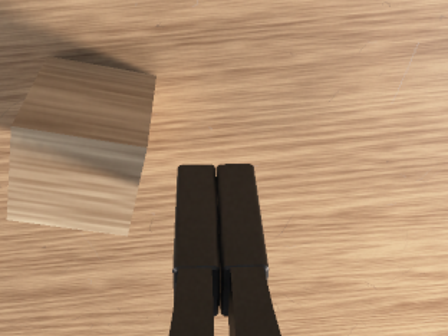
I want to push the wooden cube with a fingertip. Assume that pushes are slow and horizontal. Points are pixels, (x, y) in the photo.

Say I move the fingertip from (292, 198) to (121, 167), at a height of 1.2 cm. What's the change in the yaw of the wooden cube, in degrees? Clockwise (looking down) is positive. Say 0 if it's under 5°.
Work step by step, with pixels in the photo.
In the photo, it goes mostly left.
The center of mass is at (86, 143). Projected to the push's height, it's at (89, 133).
The push's line passes below the center of mass.
Pushing left, below the center of mass, turns it clockwise.
Answer: 20
